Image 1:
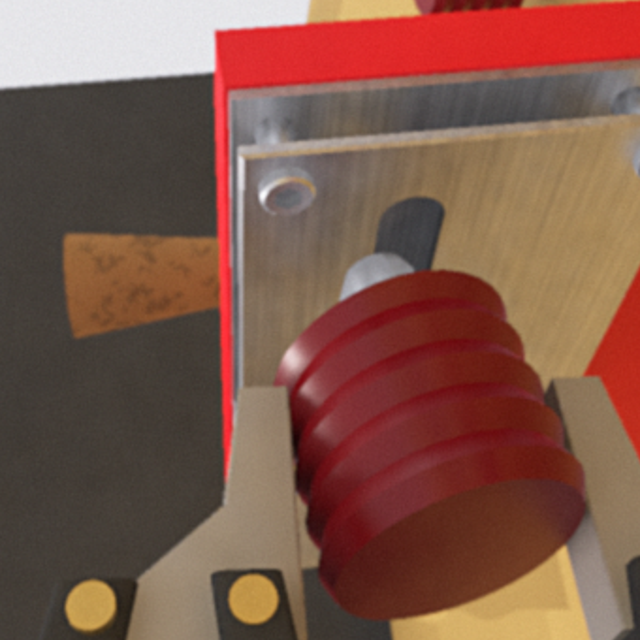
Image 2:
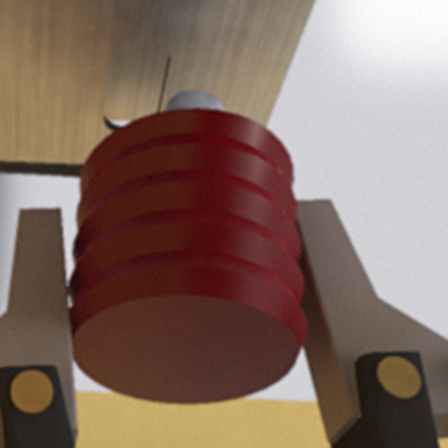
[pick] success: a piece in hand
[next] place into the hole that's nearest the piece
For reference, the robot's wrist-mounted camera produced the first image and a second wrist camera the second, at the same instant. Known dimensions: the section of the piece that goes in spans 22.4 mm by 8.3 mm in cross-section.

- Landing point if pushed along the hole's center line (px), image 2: (179, 93)
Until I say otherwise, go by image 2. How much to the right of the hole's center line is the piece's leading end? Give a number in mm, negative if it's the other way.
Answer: 6.6
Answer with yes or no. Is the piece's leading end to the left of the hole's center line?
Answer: No
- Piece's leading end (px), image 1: (365, 305)
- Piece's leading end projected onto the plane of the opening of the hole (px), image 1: (354, 259)
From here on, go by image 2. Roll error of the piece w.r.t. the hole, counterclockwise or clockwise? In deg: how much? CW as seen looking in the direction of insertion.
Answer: 5° clockwise
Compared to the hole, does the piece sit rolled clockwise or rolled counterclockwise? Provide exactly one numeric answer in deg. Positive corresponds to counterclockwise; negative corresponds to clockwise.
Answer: -5
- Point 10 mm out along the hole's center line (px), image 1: (422, 316)
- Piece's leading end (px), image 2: (183, 133)
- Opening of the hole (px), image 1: (404, 255)
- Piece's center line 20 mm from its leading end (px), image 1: (416, 443)
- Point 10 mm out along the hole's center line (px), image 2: (138, 144)
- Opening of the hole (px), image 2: (135, 90)
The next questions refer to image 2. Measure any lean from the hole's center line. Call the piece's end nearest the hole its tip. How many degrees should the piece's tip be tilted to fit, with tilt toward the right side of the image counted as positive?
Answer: -5°
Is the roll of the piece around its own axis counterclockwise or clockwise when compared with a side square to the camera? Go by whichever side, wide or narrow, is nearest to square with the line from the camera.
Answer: Clockwise
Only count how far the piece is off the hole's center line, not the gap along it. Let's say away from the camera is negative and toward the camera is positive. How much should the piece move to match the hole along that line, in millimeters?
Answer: +1.3 mm
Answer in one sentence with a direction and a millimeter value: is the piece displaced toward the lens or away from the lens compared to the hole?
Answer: It is displaced 1.3 mm away from the lens.
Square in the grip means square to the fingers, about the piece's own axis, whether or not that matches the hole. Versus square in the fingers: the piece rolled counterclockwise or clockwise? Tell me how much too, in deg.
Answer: 4° clockwise
